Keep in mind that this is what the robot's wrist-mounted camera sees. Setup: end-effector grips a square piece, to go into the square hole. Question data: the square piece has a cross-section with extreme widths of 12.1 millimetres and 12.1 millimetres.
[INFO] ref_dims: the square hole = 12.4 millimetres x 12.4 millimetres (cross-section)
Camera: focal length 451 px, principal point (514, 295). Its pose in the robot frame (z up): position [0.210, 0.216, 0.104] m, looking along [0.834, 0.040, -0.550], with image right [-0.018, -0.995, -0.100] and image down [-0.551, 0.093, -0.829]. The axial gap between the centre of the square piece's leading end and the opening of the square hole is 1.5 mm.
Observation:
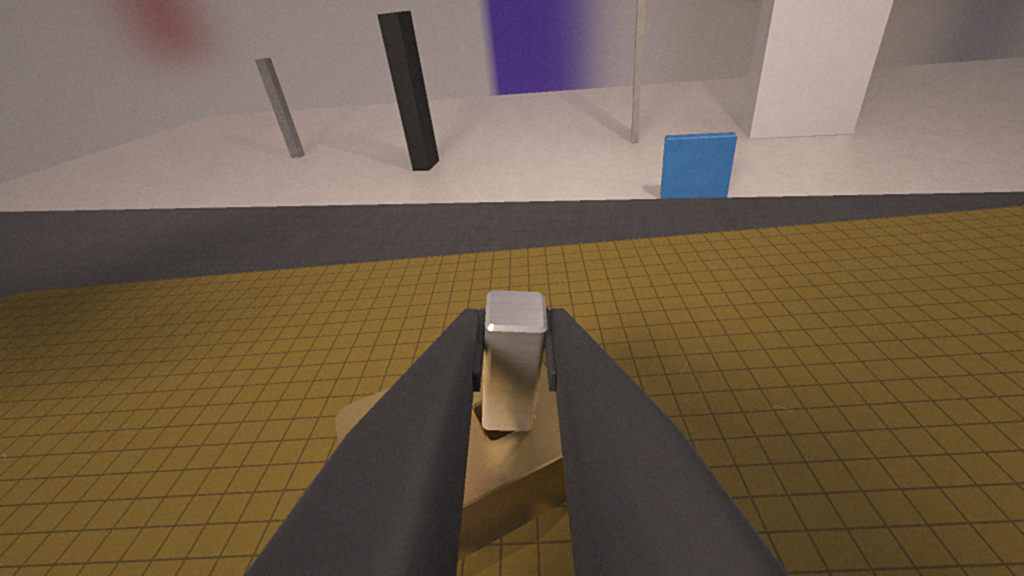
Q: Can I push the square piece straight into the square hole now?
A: Not yet. Swing the square piece's back end 8° left and 7° farther from the camera, pivoting on its bottom. Turn it 26° counterclockwise, as seen from its back end. Shift the square piece 1.1 mm left and 1.0 mm farther from the camera. Then guide it straight in.
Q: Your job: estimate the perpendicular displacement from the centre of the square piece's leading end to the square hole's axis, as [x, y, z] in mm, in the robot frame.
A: [0.9, 1.2, 0.0]
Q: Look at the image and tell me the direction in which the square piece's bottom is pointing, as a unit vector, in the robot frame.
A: [0.11, 0.16, -0.98]
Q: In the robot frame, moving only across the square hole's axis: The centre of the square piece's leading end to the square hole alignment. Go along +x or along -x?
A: +x
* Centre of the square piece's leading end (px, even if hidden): (507, 411)
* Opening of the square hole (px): (502, 412)
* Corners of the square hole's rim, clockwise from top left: (471, 406), (514, 388), (536, 419), (490, 440)
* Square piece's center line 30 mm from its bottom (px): (515, 322)
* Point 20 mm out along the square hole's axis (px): (492, 352)
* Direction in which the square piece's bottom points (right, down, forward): [-0.06, 0.77, 0.64]
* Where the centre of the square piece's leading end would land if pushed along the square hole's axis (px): (507, 415)
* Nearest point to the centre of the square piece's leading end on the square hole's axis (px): (502, 408)
